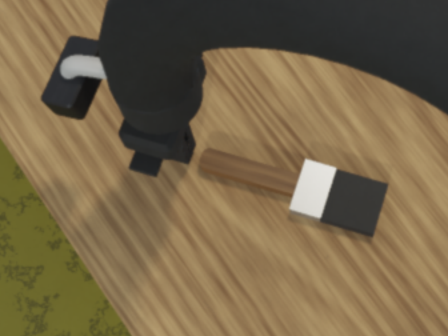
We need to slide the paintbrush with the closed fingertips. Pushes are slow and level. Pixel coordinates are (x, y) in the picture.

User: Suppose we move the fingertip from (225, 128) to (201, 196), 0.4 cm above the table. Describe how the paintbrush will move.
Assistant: It slides, and turns counterclockwise by about 25° (seen from above).
